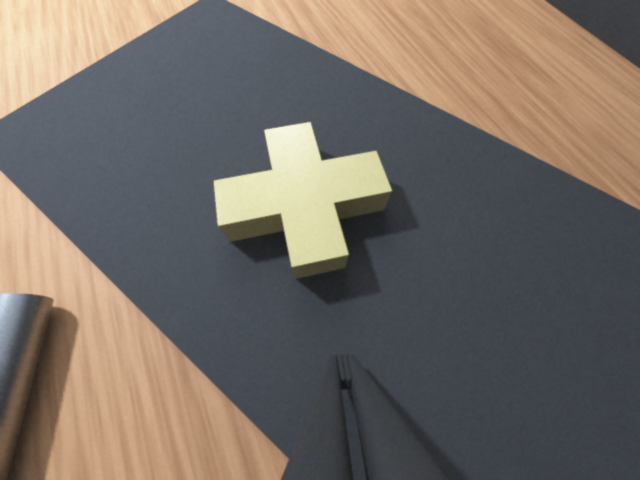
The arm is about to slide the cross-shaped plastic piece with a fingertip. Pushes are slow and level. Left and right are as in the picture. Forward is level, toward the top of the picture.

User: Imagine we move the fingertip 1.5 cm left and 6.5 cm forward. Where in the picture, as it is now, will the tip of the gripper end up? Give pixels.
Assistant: (309, 228)

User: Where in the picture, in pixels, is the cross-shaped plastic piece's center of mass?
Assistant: (303, 196)

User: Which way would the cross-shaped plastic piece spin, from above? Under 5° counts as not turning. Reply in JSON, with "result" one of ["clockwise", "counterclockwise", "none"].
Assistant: {"result": "none"}
